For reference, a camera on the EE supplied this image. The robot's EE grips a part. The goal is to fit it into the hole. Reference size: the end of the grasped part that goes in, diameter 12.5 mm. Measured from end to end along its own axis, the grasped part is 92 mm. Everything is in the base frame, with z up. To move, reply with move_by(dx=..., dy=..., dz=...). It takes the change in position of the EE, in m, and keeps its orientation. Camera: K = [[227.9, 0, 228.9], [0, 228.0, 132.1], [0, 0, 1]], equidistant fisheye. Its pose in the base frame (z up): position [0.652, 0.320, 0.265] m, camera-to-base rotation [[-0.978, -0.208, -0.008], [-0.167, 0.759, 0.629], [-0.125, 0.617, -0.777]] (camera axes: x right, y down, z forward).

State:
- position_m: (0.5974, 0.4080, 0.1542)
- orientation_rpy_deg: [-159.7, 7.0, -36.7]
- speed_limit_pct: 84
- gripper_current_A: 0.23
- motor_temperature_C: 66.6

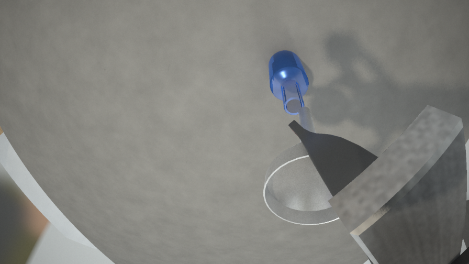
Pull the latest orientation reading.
[-159.7, 7.0, -36.7]
